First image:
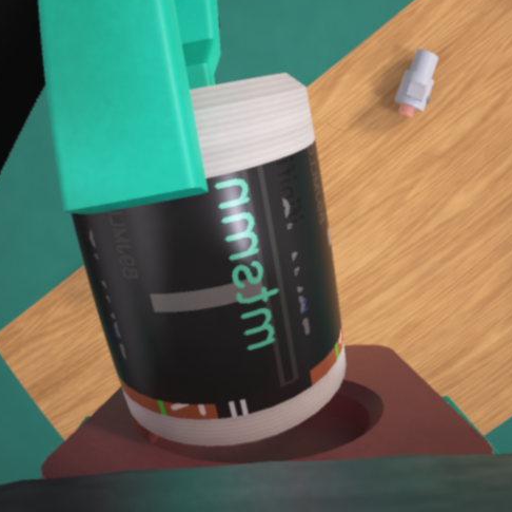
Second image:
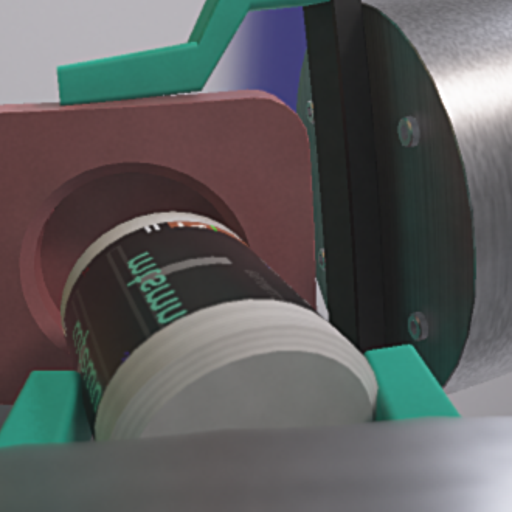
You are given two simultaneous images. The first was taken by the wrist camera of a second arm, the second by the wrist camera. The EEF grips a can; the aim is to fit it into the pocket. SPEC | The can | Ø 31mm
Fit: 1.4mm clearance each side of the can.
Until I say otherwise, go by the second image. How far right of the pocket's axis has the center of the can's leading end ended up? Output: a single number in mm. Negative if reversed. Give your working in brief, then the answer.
Leading end at (160, 301), pocket at (134, 275)
Gap along the axis ≈ 5.6 mm
Pushed straight in, it lands at (162, 289)
Its miss has a component of 30.2 px right
Scale that way ≈ 6.27 px/mm
Offset = 30.2 / 6.27 = 4.8 mm
=> 4.8

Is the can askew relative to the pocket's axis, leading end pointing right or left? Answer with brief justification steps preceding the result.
Leading end at (160, 301)
30 mm back along its center line: (223, 404)
If it were straight, that would be at (143, 389)
The difference has a component of 82.1 px right
At about 8.7 px/mm, that's 82.1 / 8.7 = 9.4 mm
Its rear end leans asin(9.4 / 30) = 18° that way, so its leading end points left
=> Left

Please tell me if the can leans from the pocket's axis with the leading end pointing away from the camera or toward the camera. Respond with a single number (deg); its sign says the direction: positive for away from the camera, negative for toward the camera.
-1

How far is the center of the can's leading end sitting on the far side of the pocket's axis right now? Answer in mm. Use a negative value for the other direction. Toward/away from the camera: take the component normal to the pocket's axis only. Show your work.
The second image: leading end at (160, 301), pocket at (134, 275)
The first image: leading end at (237, 383), pocket at (257, 408)
Let g be the gap along the axis, d the offset away from the second image's camera, and s the offset to the right in the second image
s ≈ 4.8 mm
In the second image it looks 2.8 mm out along the axis: 0.33 g + 0.94 d - 0.06 s = 2.8
In the first image it looks 3.8 mm out along the axis: 0.93 g + 0.12 d - 0.34 s = 3.8
Solving: g = 5.7 mm, d = 1.3 mm
=> 1.3
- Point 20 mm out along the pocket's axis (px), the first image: (251, 282)
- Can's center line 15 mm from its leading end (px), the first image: (216, 291)
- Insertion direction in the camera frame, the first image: [0.05, 0.98, -0.20]
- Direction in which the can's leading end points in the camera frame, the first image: [0.18, 0.98, 0.09]
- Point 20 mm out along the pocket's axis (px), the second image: (120, 321)
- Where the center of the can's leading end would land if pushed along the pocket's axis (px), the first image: (238, 419)

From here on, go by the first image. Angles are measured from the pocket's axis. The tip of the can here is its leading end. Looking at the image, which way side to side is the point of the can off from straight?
Right

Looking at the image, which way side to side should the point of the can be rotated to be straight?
Left
